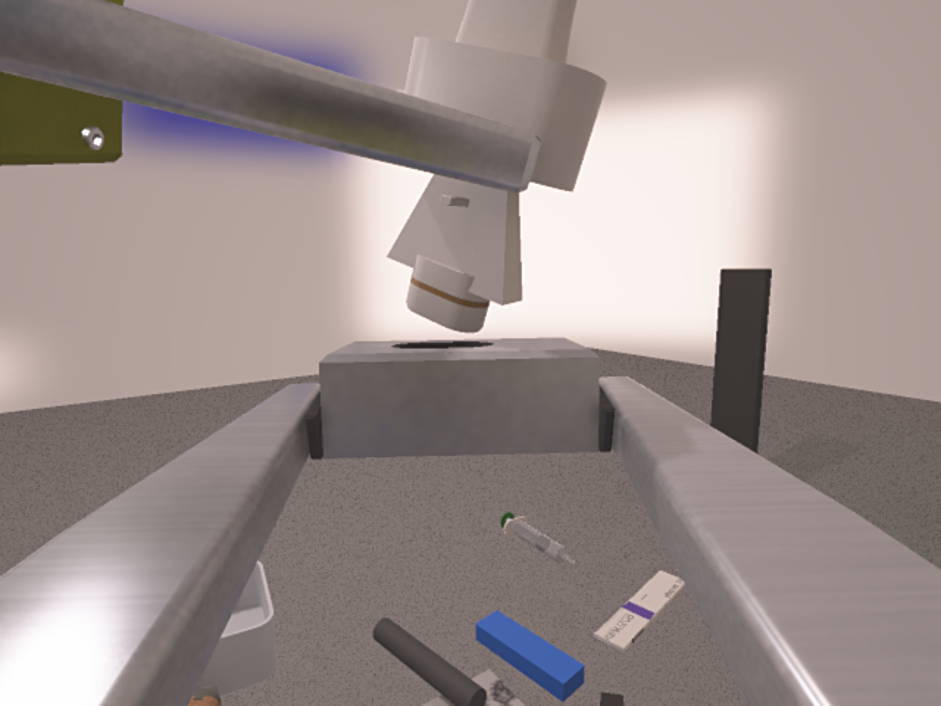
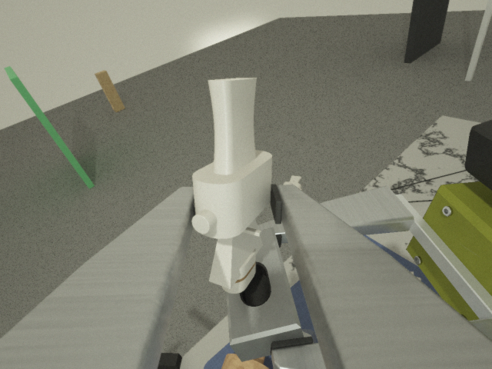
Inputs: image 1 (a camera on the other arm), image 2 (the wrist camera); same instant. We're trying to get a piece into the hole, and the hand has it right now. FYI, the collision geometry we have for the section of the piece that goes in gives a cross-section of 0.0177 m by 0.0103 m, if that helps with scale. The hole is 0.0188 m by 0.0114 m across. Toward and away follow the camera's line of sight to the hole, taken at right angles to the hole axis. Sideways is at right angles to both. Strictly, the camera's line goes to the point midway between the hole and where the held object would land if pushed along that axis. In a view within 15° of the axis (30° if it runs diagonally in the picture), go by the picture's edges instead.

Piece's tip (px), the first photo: [443, 317]
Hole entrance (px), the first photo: [442, 344]
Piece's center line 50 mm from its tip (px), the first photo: [509, 50]
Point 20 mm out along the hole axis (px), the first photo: [440, 242]
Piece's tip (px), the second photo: [238, 278]
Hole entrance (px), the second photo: [253, 282]
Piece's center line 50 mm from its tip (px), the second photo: [236, 159]
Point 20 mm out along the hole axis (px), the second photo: [241, 253]
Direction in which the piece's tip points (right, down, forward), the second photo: [0.01, 0.92, 0.39]
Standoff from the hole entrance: 5.3 mm
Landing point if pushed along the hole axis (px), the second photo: [242, 285]
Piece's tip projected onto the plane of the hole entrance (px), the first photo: [444, 342]

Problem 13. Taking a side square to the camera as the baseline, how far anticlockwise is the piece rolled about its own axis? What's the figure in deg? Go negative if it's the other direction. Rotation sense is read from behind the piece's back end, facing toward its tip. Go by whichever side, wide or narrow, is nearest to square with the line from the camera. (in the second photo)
-29

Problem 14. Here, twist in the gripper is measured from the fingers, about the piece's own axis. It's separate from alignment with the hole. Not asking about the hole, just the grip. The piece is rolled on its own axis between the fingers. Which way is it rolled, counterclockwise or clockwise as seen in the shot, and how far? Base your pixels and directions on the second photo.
Clockwise, 28°

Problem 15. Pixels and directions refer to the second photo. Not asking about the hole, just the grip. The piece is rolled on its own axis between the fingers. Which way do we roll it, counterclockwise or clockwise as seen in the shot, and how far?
Counterclockwise, 28°

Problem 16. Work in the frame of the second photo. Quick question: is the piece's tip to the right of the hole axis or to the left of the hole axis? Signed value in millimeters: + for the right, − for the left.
-4.9

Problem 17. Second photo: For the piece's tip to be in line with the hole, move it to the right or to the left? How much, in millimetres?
Right, 4.9 mm

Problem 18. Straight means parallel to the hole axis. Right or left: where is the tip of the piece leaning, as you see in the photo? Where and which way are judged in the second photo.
left

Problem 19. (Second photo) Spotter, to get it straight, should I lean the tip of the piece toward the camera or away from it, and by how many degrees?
Away from the camera, 11°

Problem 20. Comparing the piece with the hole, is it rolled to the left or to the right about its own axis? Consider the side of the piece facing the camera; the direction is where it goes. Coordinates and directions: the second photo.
Left

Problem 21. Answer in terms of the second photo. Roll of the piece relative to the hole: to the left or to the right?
Left
